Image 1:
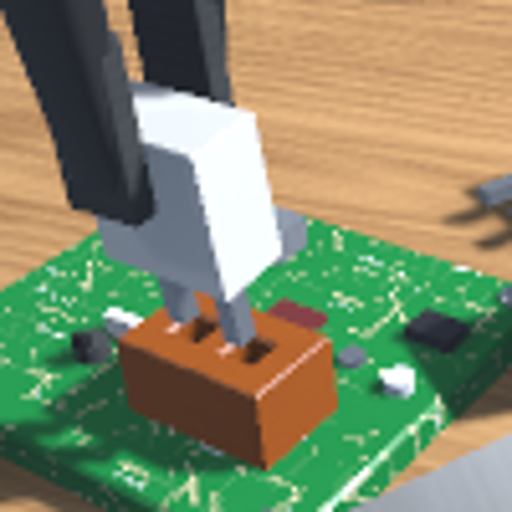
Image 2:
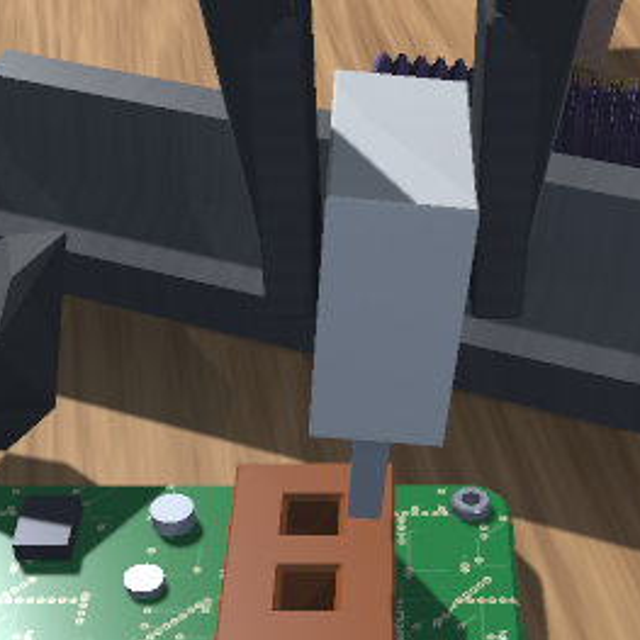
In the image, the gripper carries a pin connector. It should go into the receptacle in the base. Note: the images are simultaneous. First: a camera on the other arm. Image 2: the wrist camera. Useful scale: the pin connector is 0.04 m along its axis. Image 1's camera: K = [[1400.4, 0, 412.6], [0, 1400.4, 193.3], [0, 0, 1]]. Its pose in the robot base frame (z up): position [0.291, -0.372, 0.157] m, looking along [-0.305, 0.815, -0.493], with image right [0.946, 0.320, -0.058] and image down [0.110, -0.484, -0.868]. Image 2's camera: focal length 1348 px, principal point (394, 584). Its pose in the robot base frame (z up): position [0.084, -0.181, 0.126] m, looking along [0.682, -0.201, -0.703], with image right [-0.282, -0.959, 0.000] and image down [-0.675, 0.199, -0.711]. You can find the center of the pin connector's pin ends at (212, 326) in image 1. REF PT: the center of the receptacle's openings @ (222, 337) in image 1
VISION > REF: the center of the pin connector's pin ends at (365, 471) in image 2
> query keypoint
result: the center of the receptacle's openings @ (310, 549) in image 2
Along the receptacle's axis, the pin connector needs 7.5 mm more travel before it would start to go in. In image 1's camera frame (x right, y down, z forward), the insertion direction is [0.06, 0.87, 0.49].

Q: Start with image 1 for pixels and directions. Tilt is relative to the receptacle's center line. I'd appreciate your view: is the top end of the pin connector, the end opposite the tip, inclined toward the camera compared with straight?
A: Yes

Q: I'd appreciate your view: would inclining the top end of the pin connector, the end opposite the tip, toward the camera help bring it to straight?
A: No

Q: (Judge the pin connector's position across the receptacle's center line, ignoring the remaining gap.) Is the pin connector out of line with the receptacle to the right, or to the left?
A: left

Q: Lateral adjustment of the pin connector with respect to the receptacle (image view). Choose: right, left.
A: Right

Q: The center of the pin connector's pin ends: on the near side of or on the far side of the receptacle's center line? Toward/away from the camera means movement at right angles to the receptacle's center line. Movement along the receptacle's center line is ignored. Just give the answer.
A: near side

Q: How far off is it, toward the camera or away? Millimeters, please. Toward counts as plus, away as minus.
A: +7.6 mm

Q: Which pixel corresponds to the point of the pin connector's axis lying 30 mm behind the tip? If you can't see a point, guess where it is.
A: (172, 170)

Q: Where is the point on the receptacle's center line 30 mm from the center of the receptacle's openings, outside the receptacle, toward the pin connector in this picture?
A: (198, 179)

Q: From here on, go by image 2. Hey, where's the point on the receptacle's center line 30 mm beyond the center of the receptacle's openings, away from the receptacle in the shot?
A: (296, 322)

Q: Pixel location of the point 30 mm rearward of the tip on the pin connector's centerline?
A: (392, 229)

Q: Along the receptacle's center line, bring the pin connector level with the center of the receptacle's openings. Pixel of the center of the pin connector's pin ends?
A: (366, 521)

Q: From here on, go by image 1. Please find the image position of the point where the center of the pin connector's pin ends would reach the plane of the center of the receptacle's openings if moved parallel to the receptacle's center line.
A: (217, 364)

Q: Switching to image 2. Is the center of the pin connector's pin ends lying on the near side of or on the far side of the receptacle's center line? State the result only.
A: far side

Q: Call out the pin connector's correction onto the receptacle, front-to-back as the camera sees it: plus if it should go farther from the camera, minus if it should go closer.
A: -4.2 mm
